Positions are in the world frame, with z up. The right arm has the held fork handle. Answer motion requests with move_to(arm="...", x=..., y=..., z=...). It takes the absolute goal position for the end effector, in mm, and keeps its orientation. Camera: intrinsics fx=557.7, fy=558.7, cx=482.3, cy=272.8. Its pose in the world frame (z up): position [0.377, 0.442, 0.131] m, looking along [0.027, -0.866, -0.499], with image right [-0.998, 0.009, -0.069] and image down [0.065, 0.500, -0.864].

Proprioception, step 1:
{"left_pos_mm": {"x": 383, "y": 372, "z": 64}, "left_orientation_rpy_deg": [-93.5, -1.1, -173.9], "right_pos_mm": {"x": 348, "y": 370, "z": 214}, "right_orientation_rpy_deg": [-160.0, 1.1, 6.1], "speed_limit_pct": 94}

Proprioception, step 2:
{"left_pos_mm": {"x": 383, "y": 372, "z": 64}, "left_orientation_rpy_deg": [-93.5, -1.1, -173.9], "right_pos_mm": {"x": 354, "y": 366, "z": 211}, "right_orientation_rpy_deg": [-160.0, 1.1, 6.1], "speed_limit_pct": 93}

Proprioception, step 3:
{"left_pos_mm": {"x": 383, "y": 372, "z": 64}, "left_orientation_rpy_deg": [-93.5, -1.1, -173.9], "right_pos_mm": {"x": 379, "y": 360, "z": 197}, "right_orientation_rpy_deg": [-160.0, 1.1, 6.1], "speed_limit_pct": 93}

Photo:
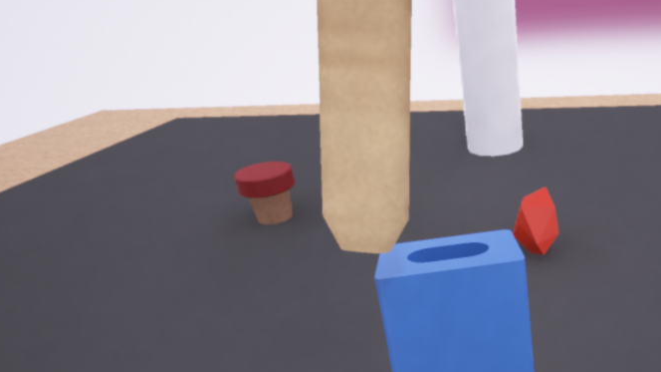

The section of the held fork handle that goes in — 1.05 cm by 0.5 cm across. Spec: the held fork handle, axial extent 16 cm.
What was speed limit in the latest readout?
93%
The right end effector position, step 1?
{"x": 348, "y": 370, "z": 214}
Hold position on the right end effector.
move_to(arm="right", x=379, y=360, z=197)
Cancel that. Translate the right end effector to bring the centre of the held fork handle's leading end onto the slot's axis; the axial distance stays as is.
move_to(arm="right", x=370, y=349, z=196)
